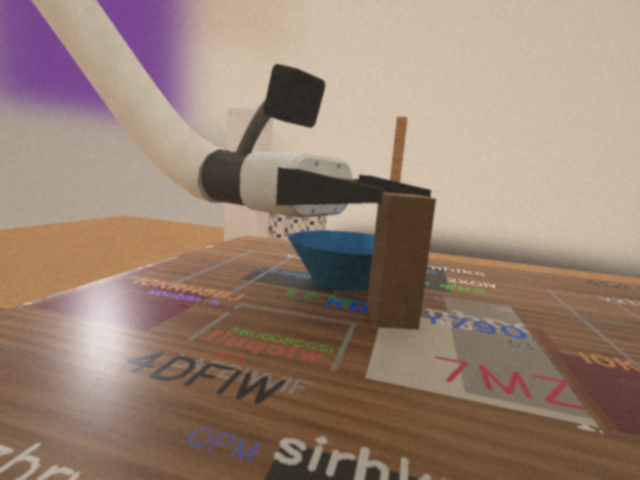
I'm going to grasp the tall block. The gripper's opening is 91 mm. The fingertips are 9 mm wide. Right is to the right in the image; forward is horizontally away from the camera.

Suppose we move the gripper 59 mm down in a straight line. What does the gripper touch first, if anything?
The bowl
